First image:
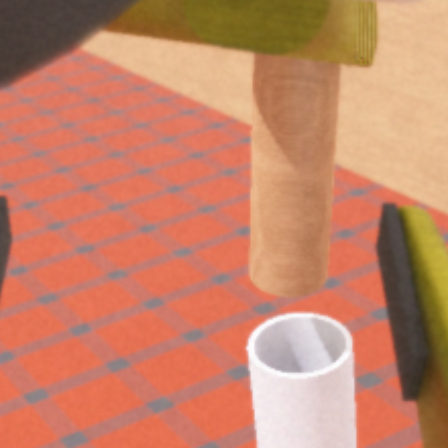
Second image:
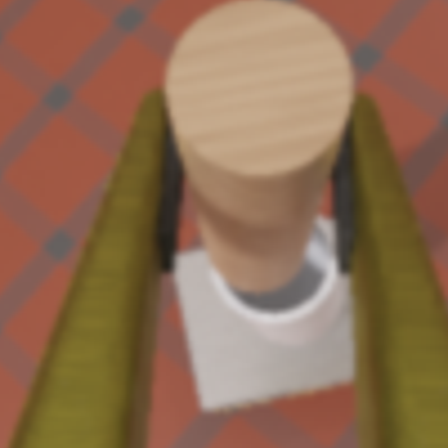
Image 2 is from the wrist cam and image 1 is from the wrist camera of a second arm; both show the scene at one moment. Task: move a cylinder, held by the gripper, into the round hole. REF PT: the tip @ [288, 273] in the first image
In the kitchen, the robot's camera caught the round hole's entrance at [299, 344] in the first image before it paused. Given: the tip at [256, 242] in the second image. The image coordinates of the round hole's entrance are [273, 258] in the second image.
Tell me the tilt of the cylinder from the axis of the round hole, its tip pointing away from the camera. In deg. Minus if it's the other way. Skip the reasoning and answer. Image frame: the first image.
1.5
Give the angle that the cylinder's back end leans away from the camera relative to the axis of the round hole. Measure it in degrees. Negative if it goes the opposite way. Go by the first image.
-1.5
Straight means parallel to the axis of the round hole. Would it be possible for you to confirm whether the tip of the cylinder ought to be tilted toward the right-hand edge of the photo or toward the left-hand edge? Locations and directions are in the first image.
It ought to be tilted toward the right-hand edge.
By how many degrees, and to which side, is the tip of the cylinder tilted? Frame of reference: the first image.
5.4° to the left
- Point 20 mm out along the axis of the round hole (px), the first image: [295, 280]
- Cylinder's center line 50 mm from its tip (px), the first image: [295, 92]
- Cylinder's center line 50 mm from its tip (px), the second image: [257, 180]
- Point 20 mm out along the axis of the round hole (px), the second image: [265, 242]
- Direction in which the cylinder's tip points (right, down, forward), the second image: [-0.01, 0.31, 0.95]
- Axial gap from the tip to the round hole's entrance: 22.2 mm
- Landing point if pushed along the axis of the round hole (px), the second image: [266, 260]
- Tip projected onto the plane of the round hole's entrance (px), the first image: [293, 344]
